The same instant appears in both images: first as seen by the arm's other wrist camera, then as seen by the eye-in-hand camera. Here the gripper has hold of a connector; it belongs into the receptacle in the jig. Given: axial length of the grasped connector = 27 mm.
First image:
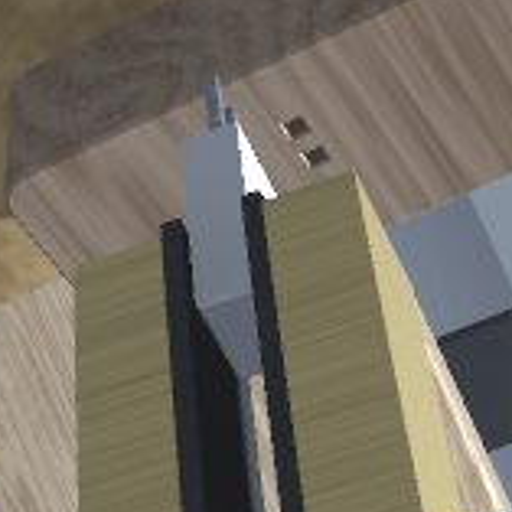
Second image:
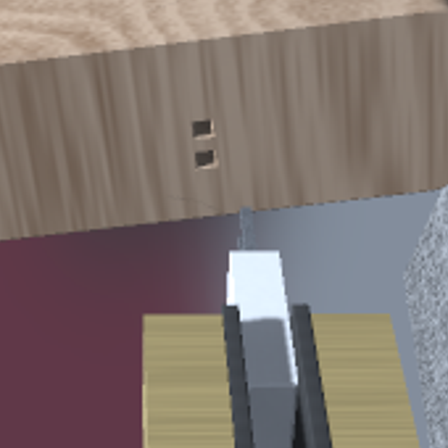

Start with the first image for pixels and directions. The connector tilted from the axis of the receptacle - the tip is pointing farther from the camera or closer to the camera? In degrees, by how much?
farther, 1°
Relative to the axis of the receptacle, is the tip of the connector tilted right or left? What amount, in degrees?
left, 1°
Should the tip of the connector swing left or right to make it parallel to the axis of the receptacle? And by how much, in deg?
right, 1°
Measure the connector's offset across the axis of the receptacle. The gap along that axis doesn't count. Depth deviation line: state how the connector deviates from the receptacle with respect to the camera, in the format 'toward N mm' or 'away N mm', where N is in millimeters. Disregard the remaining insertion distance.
toward 7.0 mm
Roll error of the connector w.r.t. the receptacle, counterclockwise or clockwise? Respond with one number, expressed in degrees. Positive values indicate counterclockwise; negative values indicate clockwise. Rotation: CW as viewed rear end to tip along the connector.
-7
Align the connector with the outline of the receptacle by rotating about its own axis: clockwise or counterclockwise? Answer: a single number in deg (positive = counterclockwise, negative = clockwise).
7
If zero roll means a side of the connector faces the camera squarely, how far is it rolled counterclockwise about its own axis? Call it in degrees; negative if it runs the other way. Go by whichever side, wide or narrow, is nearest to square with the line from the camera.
17
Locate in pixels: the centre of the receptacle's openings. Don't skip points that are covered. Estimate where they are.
[305, 143]
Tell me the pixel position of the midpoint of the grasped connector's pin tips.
[219, 96]
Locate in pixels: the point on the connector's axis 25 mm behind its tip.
[246, 316]
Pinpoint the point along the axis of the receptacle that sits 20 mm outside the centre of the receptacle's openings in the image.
[328, 317]
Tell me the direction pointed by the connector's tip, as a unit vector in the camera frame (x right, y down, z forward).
[0.00, -0.60, 0.80]
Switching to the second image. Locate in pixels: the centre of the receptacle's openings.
[204, 144]
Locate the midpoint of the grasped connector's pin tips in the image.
[244, 225]
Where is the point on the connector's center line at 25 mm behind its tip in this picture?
[266, 404]
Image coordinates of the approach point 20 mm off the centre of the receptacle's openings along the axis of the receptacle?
[223, 277]
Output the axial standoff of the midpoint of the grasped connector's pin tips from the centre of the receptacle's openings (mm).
1.6 mm
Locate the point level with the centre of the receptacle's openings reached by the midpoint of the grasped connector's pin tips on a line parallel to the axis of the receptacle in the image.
[243, 215]
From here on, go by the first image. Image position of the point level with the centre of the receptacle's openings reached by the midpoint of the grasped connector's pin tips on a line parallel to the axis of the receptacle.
[219, 83]
